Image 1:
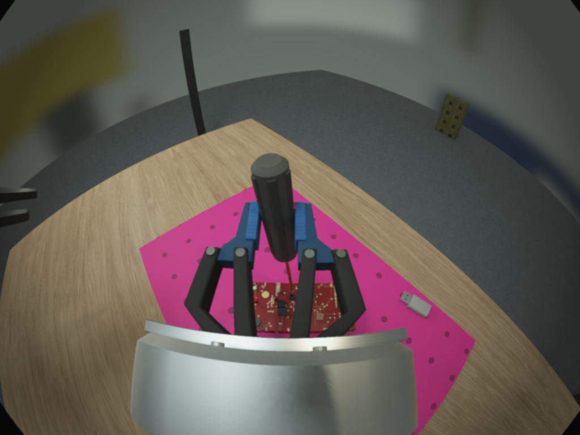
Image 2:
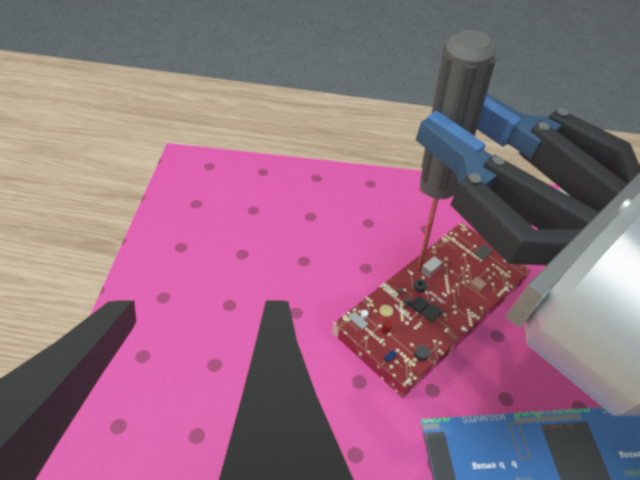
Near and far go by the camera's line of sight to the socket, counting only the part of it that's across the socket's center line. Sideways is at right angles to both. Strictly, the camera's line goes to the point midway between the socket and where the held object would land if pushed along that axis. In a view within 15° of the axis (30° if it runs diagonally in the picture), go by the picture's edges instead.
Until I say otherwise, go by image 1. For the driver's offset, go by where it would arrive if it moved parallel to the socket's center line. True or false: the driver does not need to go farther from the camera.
True
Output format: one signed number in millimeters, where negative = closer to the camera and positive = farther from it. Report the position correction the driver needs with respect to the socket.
-4
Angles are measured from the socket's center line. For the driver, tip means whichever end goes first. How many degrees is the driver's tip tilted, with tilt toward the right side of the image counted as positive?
5°
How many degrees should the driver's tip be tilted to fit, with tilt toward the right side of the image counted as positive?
-5°
